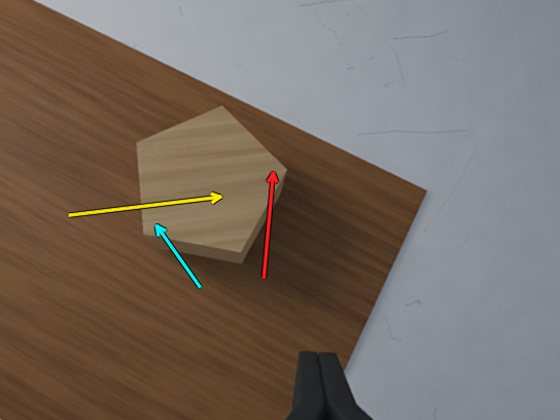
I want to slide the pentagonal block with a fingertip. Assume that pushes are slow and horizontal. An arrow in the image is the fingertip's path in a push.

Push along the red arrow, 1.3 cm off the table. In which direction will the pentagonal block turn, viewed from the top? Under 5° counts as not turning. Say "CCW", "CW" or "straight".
CCW
